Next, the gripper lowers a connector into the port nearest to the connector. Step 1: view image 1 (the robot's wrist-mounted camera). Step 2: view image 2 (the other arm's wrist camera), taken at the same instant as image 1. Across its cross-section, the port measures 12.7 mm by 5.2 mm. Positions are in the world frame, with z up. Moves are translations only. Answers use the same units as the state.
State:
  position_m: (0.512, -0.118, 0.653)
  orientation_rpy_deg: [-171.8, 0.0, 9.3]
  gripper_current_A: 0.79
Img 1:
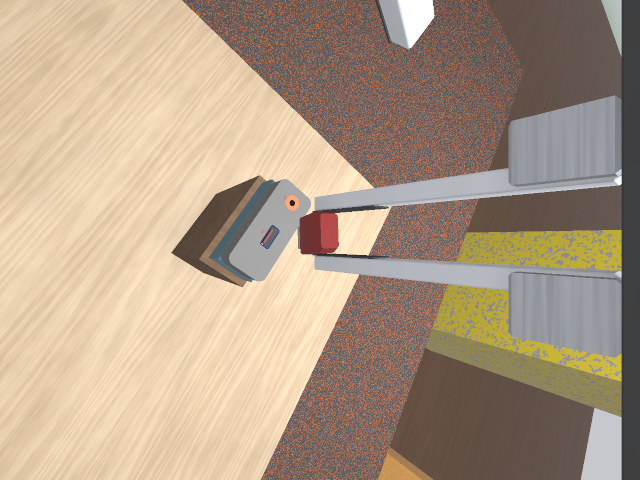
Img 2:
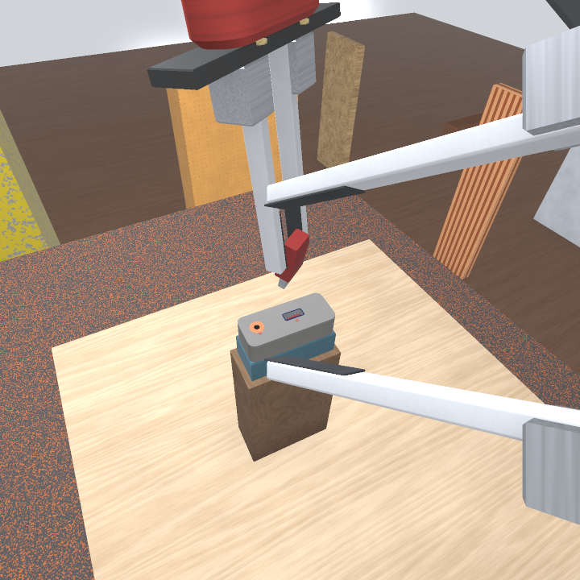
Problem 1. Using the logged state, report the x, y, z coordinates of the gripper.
(0.512, -0.118, 0.653)

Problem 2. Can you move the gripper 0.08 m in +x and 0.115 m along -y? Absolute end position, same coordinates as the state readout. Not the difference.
(0.592, -0.233, 0.653)

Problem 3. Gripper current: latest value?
0.79 A
